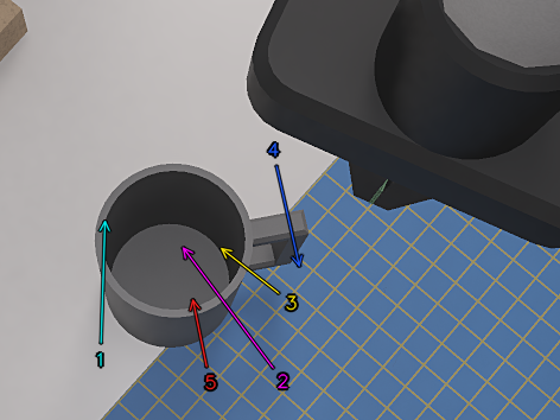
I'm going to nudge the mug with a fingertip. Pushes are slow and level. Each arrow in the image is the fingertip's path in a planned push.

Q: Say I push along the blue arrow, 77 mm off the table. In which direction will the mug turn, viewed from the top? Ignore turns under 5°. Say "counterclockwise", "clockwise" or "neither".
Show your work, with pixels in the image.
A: The push goes from (276, 166) to (299, 265).
In the image, it goes mostly down.
The center of mass is at (183, 263). Projected to the push's height, it's at (186, 246).
The push's line passes right of the center of mass.
Pushing down, right of the center of mass, turns it clockwise.
Answer: clockwise
